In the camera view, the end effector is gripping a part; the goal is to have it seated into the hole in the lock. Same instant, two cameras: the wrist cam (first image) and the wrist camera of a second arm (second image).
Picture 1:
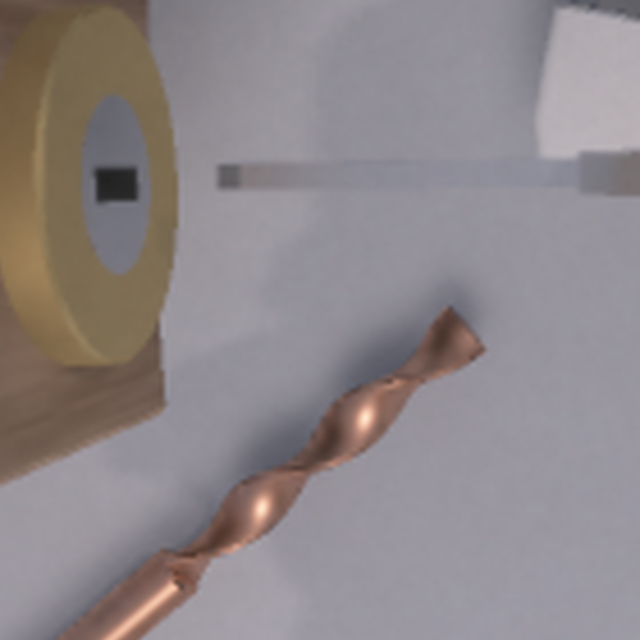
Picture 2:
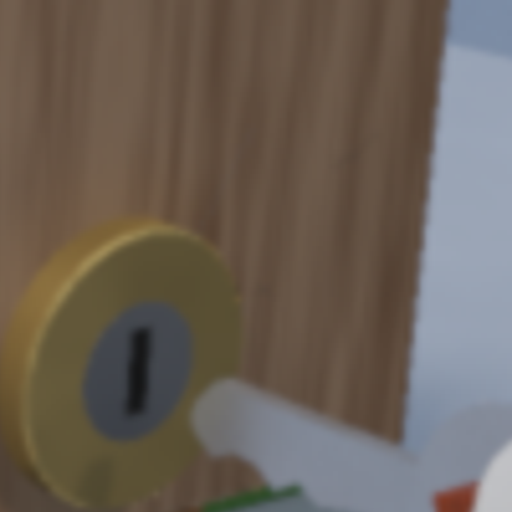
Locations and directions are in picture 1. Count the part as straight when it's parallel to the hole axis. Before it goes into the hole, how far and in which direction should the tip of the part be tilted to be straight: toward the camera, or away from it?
2° toward the camera

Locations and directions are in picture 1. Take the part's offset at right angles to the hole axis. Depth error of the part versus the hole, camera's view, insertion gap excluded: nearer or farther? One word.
farther

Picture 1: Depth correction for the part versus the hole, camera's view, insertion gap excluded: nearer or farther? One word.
nearer

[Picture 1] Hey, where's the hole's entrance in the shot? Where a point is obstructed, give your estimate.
(116, 184)

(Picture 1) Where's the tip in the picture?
(222, 176)

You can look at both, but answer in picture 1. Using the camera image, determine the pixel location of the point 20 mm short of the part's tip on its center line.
(463, 173)

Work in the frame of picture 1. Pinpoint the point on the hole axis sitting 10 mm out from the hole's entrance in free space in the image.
(231, 180)

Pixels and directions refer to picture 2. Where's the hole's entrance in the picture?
(138, 371)

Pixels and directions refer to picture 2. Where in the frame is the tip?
(201, 412)

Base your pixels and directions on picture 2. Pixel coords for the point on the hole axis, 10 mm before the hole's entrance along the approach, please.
(208, 403)

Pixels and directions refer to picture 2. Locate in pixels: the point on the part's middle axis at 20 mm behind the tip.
(348, 475)

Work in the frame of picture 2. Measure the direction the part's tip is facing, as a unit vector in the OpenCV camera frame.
[-0.64, -0.30, 0.70]

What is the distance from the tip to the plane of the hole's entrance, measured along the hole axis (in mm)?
8.7

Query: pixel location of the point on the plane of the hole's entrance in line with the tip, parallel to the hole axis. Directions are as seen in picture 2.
(140, 385)

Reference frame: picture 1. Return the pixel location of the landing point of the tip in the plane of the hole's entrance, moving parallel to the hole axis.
(123, 179)

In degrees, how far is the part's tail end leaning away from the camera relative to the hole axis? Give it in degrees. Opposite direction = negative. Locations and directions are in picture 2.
-2

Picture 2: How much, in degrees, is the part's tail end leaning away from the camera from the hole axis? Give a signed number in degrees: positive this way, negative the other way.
-2
